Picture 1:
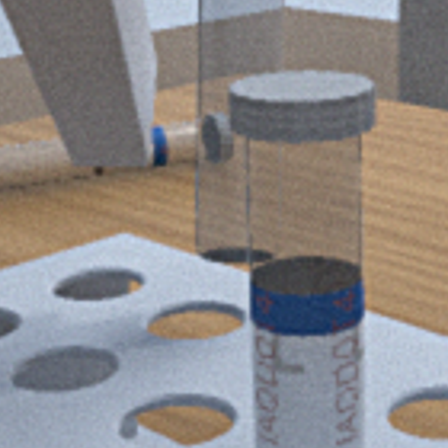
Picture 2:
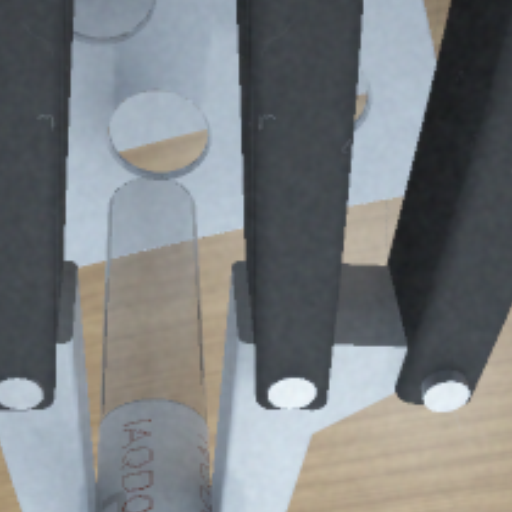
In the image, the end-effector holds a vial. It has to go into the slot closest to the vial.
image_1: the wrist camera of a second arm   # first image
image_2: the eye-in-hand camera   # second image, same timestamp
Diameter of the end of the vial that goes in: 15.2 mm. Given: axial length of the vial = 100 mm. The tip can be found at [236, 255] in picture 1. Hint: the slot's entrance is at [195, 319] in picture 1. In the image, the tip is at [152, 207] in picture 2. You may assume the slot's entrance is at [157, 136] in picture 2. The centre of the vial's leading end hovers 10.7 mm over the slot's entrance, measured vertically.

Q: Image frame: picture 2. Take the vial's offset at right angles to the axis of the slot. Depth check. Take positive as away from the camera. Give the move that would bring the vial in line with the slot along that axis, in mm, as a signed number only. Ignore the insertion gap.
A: -8.4
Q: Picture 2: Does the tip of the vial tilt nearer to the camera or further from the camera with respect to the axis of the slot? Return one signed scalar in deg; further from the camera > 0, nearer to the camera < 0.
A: -4.8
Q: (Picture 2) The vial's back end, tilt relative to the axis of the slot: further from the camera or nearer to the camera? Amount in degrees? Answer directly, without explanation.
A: 4.8° further
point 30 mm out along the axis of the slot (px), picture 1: [188, 158]
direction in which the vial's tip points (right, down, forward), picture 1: [-0.03, 0.99, 0.10]
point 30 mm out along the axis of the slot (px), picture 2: [142, 230]
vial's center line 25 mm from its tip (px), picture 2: [152, 307]
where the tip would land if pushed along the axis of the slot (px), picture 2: [156, 175]
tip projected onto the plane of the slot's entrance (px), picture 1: [238, 311]
